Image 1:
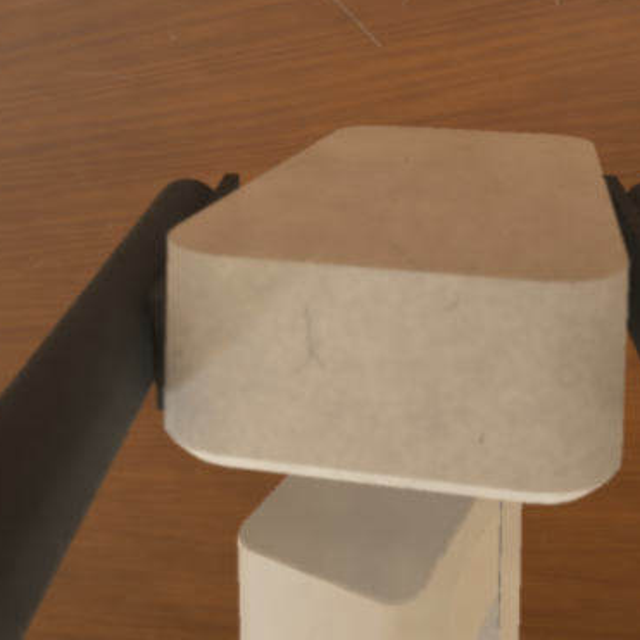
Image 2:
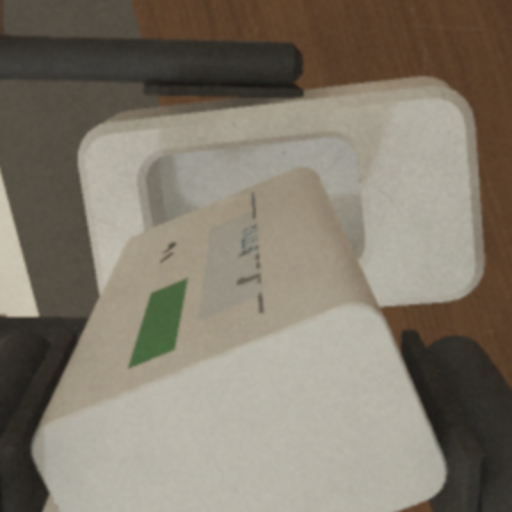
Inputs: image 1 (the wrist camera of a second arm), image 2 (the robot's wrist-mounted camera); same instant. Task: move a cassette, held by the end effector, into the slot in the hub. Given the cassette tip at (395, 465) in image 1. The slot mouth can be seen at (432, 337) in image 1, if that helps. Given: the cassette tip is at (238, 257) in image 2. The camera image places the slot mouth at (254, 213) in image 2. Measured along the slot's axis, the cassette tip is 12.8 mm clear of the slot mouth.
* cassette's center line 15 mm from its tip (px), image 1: (395, 599)
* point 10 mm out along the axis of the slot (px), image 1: (429, 433)
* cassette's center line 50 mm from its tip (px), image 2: (237, 414)
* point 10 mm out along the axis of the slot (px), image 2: (248, 230)
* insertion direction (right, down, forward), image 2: [0.14, -0.22, 0.97]
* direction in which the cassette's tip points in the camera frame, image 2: [0.04, -0.20, 0.98]
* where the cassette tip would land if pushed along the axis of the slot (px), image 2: (246, 233)
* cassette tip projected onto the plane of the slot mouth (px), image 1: (399, 340)
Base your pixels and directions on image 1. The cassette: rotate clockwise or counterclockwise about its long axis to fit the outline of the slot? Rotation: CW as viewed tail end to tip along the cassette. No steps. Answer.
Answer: clockwise
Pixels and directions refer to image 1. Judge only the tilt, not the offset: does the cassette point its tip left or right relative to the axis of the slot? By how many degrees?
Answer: left, 1.3 deg
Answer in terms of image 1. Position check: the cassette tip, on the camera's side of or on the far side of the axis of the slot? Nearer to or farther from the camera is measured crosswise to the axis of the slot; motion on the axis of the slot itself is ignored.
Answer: camera's side
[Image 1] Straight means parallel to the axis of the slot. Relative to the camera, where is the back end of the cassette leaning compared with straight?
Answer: Away from the camera
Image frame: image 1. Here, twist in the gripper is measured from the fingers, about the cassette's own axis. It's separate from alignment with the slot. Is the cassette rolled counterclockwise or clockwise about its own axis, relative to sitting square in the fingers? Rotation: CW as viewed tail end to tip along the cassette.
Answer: counterclockwise
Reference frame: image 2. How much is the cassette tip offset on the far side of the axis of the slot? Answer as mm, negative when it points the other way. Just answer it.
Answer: +3.6
